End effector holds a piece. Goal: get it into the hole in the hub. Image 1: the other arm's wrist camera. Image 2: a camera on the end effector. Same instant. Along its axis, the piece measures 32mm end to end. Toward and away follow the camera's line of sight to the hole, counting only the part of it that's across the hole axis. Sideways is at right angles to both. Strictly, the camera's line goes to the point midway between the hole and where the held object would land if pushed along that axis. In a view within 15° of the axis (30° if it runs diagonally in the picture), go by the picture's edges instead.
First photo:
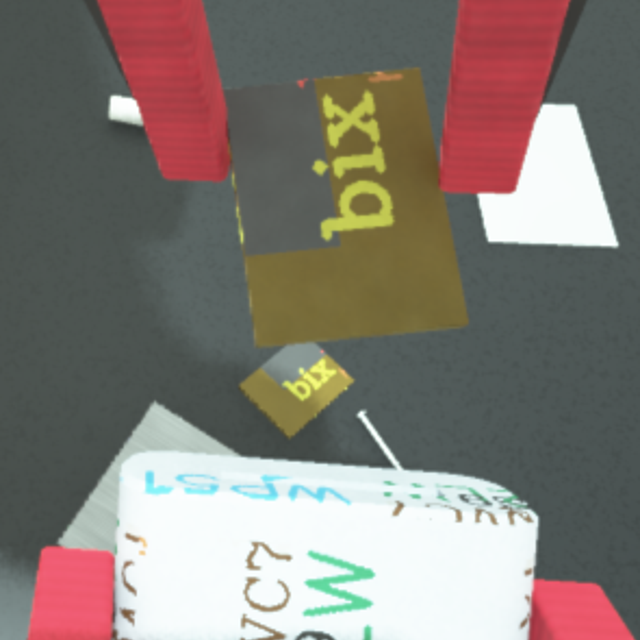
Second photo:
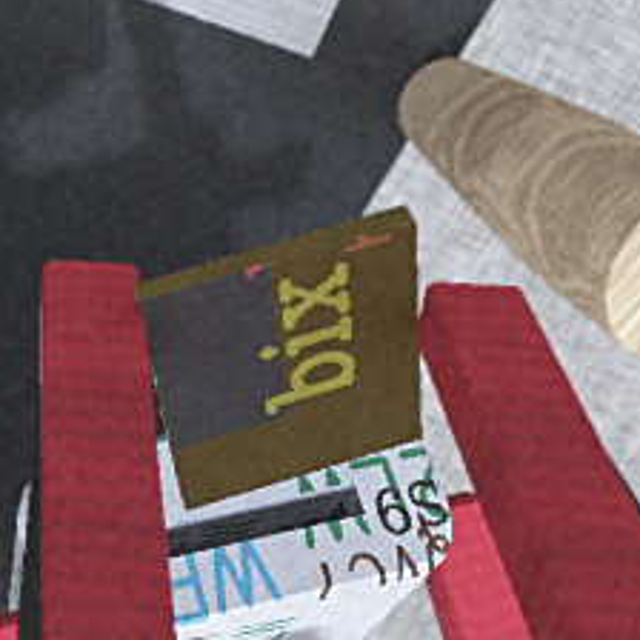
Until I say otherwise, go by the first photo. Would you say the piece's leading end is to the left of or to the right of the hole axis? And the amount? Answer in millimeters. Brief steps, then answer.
Leading end at (361, 336), hole at (331, 483)
Gap along the axis ≈ 17.2 mm
Pushed straight in, it lands at (349, 485)
Its miss has a component of 18.6 px to the right
Scale that way ≈ 8.98 px/mm
Offset = 18.6 / 8.98 = 2.1 mm
Answer: right, 2.1 mm
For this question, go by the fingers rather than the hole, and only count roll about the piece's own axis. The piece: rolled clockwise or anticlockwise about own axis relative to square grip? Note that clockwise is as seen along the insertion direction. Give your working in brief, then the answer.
Across its leading end, its midline runs from (256, 347) to (466, 326)
Square in the fingers, that would run from (256, 350) to (471, 321)
So it's rolled about 14° anticlockwise
Answer: anticlockwise
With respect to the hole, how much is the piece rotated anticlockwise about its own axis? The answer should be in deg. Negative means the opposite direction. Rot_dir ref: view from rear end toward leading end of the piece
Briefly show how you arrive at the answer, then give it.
Across its leading end, its midline runs from (256, 347) to (466, 326)
Matched to the hole, that would run from (256, 347) to (466, 326)
So it's rolled about 0°
Answer: 0
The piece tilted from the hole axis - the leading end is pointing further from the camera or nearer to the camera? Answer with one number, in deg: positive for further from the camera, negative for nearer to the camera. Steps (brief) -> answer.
If it were straight, the piece would be seen about 85° from end-on
It's seen about 98° from end-on
Its rear end leans 98 - 85 = 13° further from the camera, so its leading end points nearer to the camera
Answer: -13
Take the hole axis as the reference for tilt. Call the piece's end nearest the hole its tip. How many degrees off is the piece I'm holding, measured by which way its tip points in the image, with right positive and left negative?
13°
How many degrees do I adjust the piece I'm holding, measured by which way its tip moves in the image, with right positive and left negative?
-13°
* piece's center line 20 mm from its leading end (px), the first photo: (334, 172)
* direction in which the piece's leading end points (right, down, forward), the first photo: [0.09, 0.96, -0.25]
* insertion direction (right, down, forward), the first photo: [-0.07, 1.00, 0.04]
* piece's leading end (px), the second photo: (300, 466)
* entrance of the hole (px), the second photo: (249, 522)
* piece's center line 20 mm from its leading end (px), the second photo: (284, 340)
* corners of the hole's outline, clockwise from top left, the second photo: (132, 531), (353, 482), (365, 513), (141, 565)
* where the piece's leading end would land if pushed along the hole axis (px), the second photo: (268, 519)
